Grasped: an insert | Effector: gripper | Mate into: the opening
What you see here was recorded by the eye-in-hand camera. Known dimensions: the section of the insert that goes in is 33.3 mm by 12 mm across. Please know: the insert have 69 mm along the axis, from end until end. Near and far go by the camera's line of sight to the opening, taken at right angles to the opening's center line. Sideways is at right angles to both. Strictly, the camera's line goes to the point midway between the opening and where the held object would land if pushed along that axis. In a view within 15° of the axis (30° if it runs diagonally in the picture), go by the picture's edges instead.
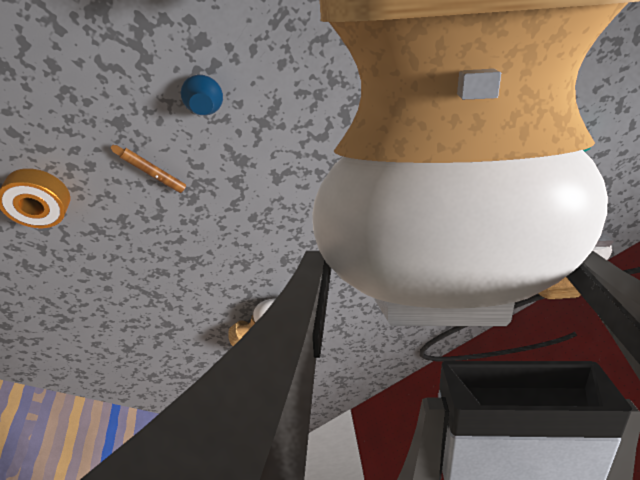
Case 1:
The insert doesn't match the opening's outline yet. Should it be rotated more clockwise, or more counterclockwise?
It should be rotated more counterclockwise.
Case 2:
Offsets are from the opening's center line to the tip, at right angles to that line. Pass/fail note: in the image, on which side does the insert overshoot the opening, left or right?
Left
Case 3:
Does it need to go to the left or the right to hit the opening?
right
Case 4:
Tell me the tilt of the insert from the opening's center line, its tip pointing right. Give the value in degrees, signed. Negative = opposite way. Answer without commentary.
0
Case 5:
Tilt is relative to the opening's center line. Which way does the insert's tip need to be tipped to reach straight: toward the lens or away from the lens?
Toward the lens, by 4°.
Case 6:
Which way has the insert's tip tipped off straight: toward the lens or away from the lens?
Away from the lens, by 4°.
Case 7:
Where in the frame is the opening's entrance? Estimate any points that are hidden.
(529, 384)
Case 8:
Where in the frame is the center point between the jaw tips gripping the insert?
(442, 258)
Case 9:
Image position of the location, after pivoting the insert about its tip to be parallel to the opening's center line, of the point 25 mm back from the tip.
(453, 203)
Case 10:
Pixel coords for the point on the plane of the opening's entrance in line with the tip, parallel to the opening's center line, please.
(436, 378)
